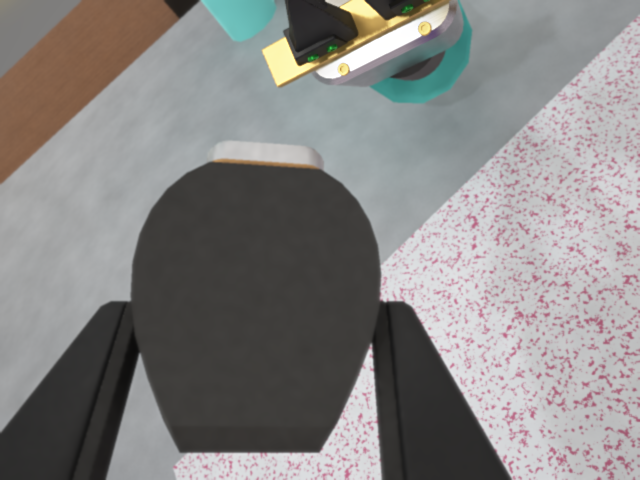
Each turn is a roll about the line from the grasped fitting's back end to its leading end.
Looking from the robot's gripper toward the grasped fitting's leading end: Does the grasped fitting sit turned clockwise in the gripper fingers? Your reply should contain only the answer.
Yes
